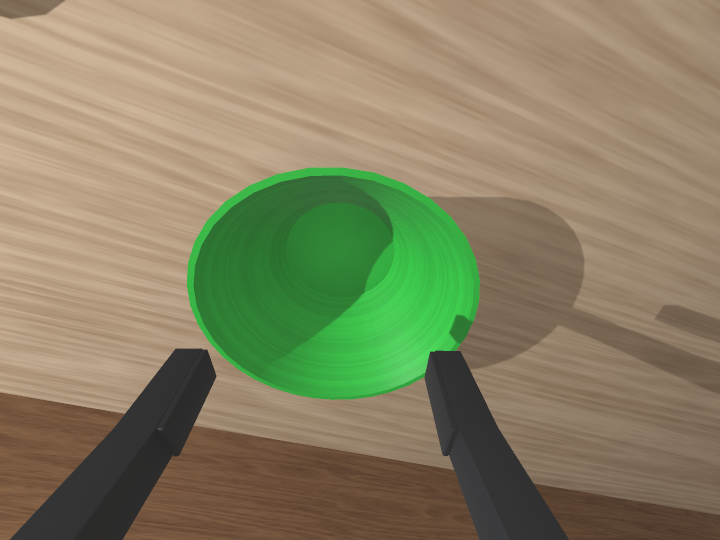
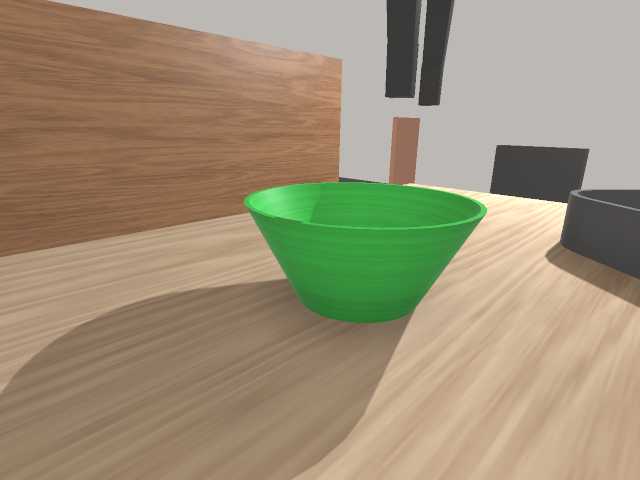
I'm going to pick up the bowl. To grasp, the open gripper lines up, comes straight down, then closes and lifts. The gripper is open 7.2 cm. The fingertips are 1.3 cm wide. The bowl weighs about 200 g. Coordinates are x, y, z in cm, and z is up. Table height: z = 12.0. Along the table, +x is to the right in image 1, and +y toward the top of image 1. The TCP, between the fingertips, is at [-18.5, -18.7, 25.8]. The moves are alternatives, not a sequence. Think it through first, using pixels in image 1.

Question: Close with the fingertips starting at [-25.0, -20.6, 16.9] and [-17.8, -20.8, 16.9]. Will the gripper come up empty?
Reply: Open fingertips: [232, 271] and [348, 273]
Their height above the table: 4.9 cm
Way in: a finger hits the bowl at [195, 284].
Answer: Yes.

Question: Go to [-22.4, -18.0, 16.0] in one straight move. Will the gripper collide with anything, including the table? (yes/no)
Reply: Path of the gripper's tip: [320, 363] to [270, 225]
Height above the table: 13.8 cm to 4.0 cm
After 7.0 cm, a finger hits the bowl at [204, 244].
Answer: yes

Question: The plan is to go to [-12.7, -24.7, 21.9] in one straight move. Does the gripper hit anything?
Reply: Path of the gripper's tip: [320, 363] to [439, 378]
Height above the table: 13.8 cm to 9.9 cm
Nothing is in the way.
Answer: No
